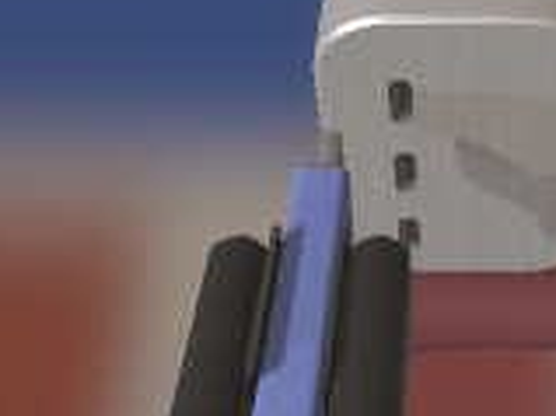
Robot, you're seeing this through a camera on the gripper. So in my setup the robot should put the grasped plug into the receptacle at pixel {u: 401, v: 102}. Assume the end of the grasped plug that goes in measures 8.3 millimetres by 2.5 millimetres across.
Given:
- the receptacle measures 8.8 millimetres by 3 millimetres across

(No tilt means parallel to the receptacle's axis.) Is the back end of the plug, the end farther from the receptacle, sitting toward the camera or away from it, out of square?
Toward the camera

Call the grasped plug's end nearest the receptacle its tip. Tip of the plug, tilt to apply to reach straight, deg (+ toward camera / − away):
8°

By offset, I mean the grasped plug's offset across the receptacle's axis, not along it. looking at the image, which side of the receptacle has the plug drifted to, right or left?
left

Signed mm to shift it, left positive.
-8 mm

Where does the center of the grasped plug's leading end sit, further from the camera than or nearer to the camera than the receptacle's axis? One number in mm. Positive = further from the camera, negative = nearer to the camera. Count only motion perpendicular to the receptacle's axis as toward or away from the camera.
-2

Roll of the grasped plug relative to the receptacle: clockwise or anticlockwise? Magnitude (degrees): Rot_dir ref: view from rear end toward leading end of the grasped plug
0 degrees
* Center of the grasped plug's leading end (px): [333, 152]
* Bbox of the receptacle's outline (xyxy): [387, 80, 413, 123]
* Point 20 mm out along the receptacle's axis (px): [388, 252]
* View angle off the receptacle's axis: 53 degrees
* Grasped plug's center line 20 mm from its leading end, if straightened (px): [310, 321]
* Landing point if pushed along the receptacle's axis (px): [341, 88]
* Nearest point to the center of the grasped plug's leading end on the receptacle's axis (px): [395, 166]
